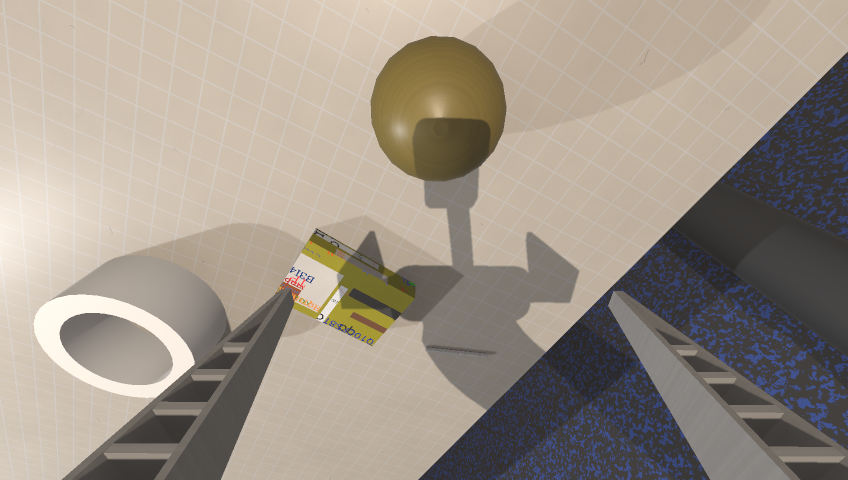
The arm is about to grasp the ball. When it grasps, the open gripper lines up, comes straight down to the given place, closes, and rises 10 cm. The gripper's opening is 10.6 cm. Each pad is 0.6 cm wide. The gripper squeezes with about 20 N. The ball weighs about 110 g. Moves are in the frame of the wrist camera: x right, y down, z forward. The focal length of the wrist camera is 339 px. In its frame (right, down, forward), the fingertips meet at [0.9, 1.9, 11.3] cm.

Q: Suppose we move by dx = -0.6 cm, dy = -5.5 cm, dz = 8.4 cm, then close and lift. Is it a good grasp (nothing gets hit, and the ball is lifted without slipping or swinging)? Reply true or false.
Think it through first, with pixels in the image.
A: Open fingertips: [338, 177] and [521, 178]
Their height above the table: 3.5 cm
Way in: clear.
The fingers overlap it by 1.4 cm from their tips.
They only catch its edge, so the first finger pushes it aside.
Answer: false

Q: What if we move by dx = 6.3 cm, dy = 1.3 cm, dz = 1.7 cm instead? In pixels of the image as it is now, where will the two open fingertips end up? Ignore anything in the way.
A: [475, 322] and [751, 324]

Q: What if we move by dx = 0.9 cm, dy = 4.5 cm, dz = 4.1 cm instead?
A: [348, 381] and [581, 382]

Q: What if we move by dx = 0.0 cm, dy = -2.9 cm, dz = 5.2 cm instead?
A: [334, 217] and [552, 219]

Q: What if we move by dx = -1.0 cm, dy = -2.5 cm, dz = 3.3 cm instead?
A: [298, 224] and [545, 226]
